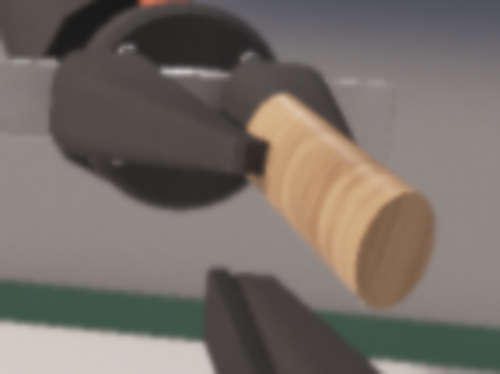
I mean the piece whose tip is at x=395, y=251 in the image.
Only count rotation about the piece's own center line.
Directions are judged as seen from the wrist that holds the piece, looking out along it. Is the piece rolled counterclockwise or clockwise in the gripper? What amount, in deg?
counterclockwise, 12 degrees
